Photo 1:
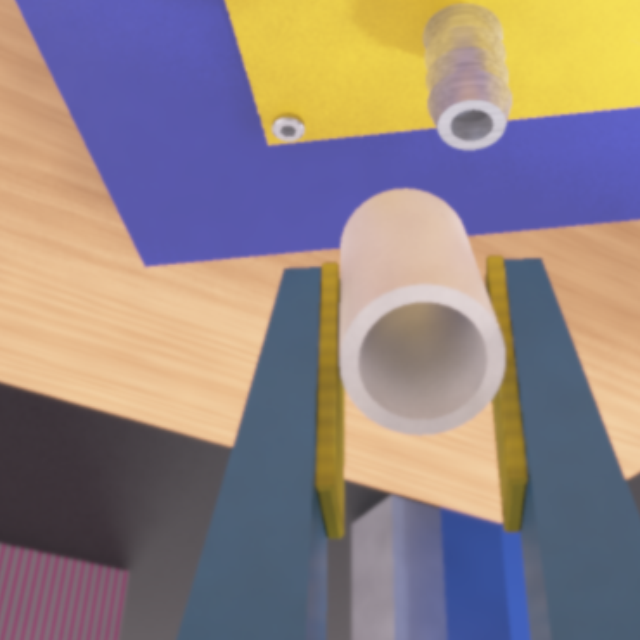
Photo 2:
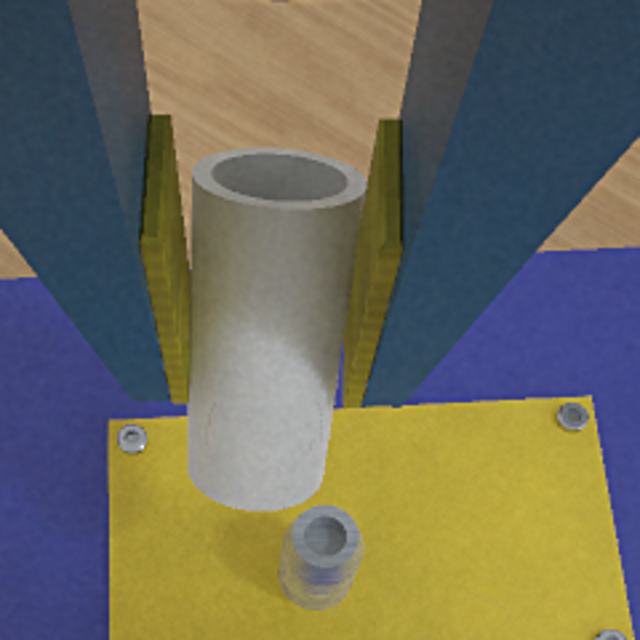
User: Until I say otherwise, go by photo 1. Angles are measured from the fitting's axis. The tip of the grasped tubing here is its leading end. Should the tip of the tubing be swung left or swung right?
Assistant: It should be swung right.
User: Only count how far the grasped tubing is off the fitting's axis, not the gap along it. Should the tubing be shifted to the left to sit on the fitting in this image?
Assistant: No
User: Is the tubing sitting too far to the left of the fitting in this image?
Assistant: Yes
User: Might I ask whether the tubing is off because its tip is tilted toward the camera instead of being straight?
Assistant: No
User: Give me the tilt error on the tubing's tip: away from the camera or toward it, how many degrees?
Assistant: Away from the camera, 31°
